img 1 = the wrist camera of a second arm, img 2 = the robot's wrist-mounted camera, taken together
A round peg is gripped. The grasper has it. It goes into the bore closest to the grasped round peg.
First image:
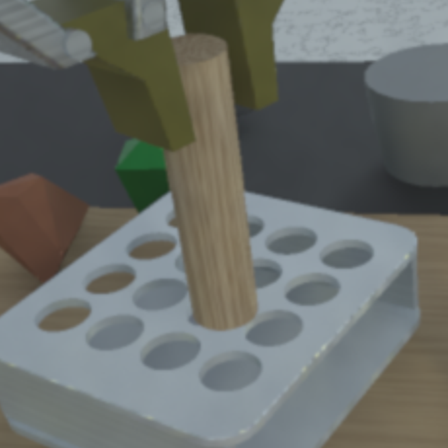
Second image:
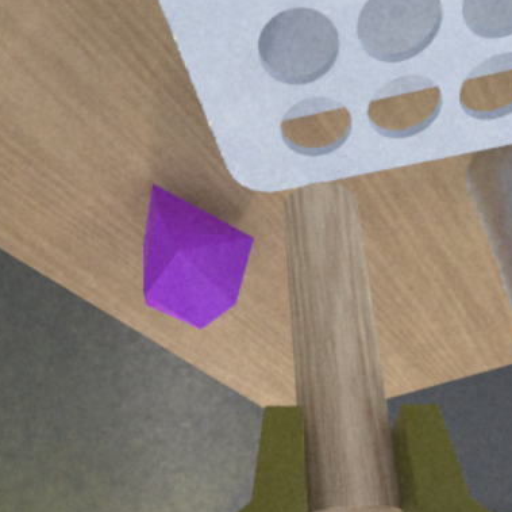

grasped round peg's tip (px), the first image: [225, 310]
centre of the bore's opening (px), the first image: [230, 370]
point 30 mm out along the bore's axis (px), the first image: [210, 271]
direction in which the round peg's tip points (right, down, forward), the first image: [0.06, 0.77, 0.63]
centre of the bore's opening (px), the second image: [316, 128]
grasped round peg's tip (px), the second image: [320, 207]
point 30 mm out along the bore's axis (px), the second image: [326, 229]
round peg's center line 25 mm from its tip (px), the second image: [331, 309]
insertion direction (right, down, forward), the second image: [-0.03, -0.85, 0.53]
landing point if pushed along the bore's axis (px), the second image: [313, 141]
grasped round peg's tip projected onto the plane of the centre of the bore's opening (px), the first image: [238, 377]

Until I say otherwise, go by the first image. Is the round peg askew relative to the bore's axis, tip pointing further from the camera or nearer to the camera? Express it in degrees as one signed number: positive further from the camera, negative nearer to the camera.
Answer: 2

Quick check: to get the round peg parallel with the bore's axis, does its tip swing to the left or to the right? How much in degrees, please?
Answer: 2° right

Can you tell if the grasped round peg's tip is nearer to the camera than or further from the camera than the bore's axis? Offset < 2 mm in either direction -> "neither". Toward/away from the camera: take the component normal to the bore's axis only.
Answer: nearer
